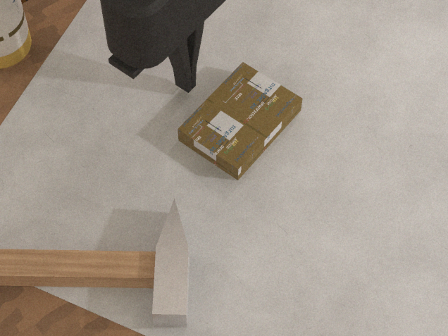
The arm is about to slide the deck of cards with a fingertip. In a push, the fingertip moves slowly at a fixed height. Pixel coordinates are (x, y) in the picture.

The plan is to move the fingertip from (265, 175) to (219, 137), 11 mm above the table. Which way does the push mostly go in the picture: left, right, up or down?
left

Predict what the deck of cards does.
It slides, and turns clockwise by about 30° (seen from above).
